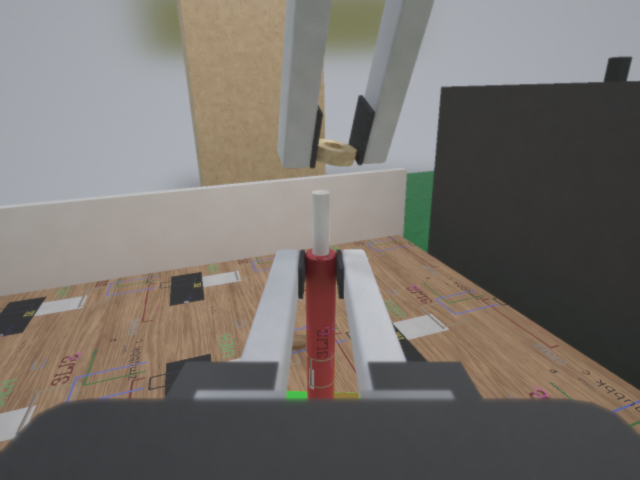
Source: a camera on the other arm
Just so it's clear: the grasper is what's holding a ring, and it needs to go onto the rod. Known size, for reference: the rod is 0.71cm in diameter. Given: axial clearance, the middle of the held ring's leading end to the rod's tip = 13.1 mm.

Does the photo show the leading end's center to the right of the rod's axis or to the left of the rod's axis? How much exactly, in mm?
Right, 4.2 mm
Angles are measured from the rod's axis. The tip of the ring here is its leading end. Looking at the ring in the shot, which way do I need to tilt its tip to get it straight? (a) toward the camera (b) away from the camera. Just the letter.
a
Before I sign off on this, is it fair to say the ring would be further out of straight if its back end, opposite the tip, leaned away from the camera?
No
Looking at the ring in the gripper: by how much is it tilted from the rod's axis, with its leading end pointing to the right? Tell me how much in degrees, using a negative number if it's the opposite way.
-11
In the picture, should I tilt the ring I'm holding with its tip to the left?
No
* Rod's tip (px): (320, 192)
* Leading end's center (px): (331, 159)
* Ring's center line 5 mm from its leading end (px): (334, 146)
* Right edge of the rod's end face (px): (329, 192)
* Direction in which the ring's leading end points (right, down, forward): [-0.19, 0.88, 0.42]
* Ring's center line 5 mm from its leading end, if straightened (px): (331, 146)
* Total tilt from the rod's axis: 13°
